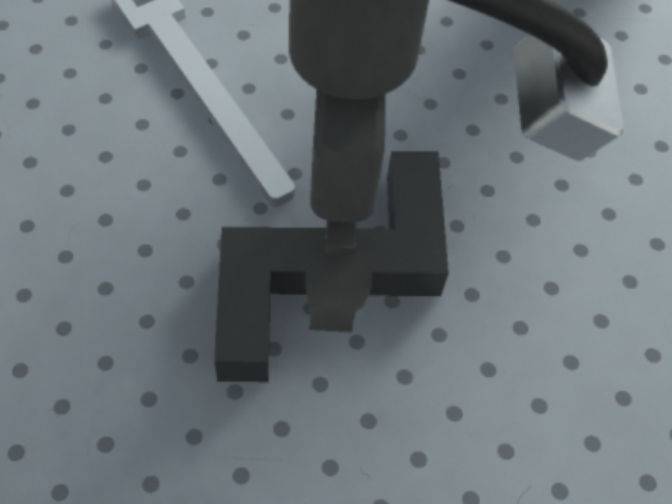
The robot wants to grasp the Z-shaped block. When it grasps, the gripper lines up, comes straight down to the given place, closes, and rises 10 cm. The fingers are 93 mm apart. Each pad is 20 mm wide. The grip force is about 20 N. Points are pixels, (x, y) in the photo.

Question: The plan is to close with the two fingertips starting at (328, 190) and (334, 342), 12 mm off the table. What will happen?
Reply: It's held firmly, and lifts cleanly.
